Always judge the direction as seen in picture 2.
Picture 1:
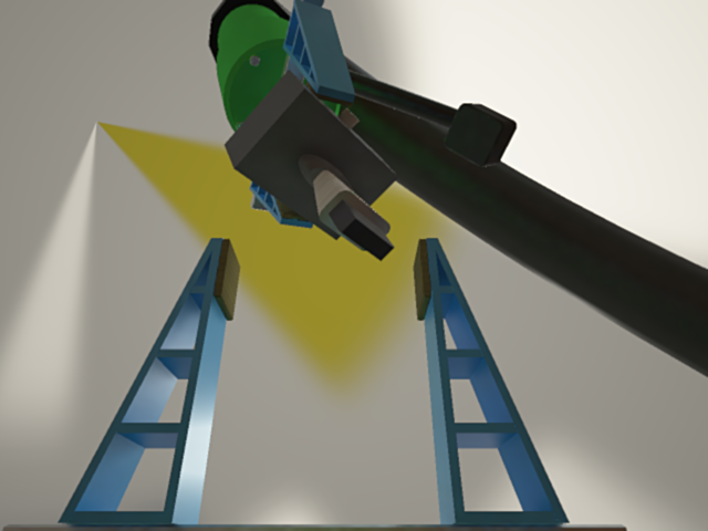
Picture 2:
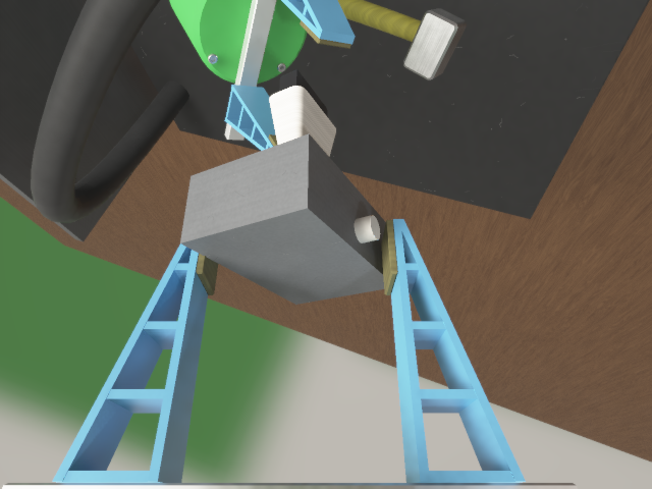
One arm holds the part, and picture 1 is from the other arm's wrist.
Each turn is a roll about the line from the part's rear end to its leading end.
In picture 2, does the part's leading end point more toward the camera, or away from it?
Away

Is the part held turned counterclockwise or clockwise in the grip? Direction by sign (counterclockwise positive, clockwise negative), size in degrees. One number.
28

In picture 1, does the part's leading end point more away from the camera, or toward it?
Toward

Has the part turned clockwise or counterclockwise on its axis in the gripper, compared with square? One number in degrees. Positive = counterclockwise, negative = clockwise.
28
